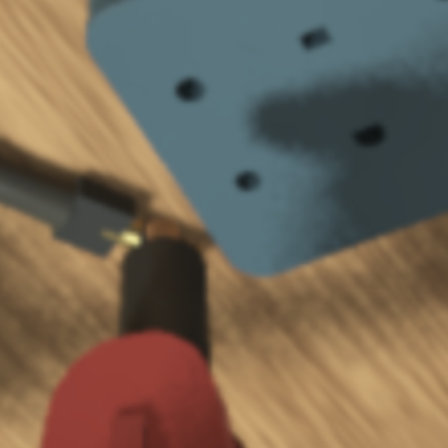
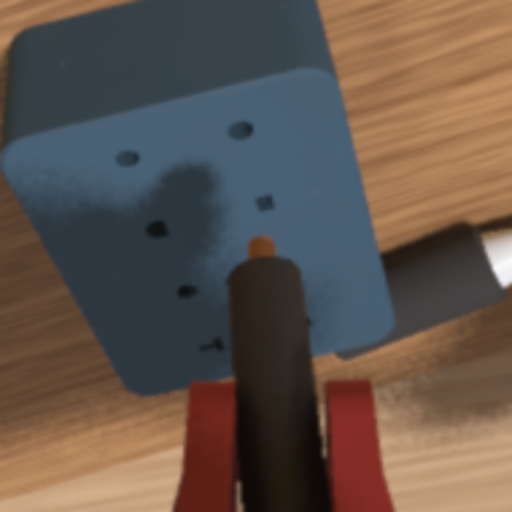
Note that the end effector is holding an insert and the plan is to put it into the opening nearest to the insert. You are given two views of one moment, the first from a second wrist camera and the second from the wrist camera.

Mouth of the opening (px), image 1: x=190, y=90
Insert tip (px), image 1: x=163, y=228
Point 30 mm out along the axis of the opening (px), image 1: x=197, y=270
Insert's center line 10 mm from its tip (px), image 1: x=164, y=303
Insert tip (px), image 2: x=261, y=244
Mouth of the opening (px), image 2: x=240, y=130
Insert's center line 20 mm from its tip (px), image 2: x=275, y=391
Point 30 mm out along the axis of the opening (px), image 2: x=268, y=310
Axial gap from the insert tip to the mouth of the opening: 22.9 mm
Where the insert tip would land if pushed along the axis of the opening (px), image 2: x=240, y=112
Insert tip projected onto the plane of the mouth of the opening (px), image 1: x=161, y=96
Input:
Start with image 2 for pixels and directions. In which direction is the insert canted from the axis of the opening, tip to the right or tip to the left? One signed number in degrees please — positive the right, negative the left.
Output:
3
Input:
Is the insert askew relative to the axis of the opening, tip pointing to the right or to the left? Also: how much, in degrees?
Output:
3° right
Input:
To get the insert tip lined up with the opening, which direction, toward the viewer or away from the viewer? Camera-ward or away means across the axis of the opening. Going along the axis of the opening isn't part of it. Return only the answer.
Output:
Away
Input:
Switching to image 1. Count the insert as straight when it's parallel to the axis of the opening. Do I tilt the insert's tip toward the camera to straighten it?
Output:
No.
